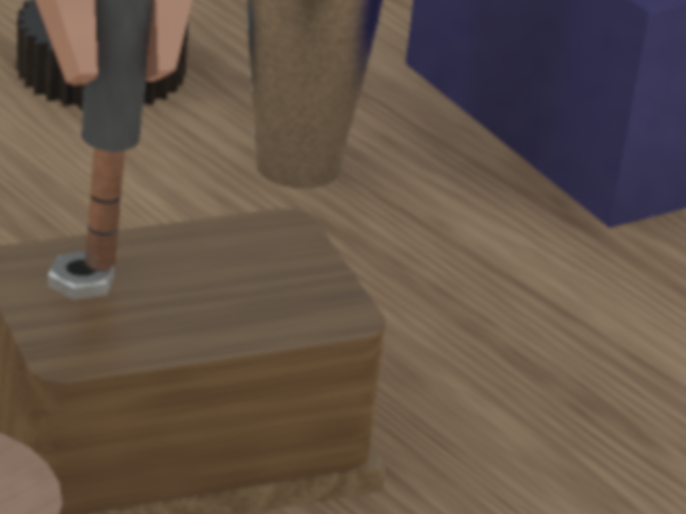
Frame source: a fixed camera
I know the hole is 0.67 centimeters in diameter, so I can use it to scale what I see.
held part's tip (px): (99, 265)
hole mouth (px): (81, 268)
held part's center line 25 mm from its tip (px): (108, 159)
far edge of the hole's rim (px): (82, 259)
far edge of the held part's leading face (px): (100, 259)
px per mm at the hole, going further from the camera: 2.7
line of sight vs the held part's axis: 58°
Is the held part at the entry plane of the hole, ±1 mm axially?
yes
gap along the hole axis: 0.2 mm
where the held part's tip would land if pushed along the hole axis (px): (99, 266)
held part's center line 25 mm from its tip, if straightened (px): (104, 159)
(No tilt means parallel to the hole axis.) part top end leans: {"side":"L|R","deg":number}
{"side":"R","deg":2}
